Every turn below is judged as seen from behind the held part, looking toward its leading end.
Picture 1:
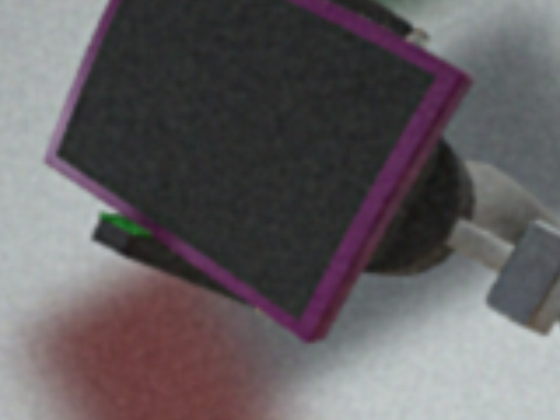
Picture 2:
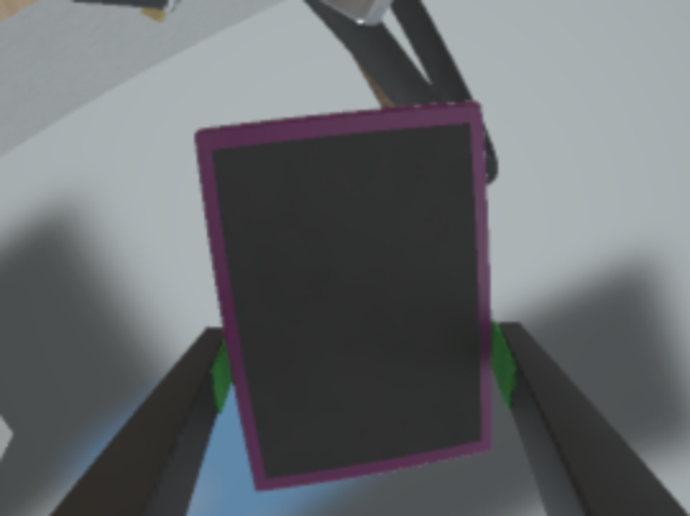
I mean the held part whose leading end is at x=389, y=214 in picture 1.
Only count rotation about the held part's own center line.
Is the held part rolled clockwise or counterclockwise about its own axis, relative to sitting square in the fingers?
Clockwise

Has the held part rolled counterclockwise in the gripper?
No
